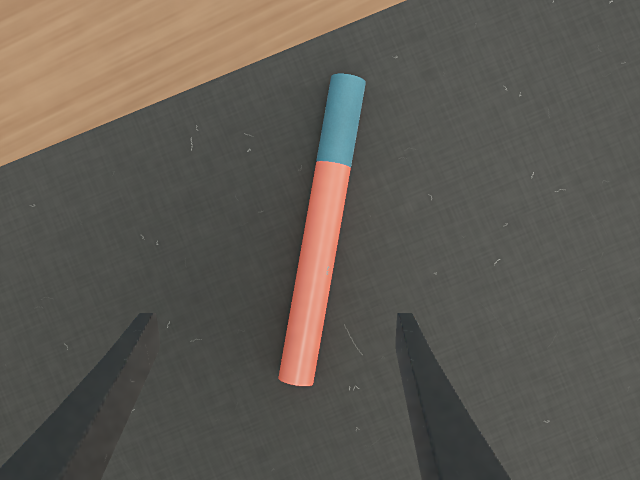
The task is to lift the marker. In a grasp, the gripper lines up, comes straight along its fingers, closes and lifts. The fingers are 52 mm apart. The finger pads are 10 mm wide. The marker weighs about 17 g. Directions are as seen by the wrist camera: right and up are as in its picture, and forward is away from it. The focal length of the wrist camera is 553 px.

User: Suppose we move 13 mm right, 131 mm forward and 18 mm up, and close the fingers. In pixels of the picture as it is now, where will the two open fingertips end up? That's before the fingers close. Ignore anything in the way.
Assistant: (271, 243) and (386, 243)

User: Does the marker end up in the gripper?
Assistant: Yes
